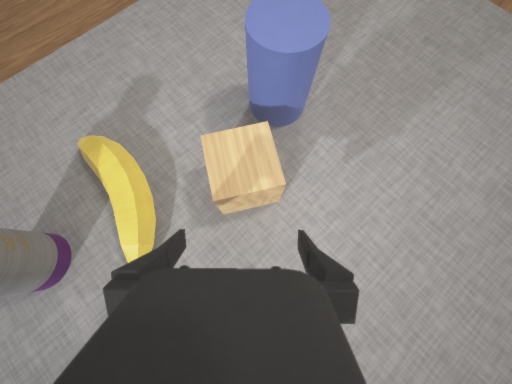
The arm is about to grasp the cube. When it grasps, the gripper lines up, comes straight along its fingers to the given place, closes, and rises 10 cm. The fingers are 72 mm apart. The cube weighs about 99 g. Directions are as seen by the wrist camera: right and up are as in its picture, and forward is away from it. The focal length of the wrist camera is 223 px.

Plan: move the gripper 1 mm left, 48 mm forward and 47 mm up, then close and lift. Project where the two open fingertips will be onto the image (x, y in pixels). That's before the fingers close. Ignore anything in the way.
(201, 171) and (285, 171)

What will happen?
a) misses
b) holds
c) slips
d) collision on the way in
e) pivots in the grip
b

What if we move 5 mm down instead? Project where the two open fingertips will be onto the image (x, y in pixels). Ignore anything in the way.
(185, 246) and (297, 247)

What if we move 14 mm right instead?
(207, 238) and (319, 238)

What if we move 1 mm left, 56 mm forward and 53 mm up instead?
(204, 166) and (284, 166)
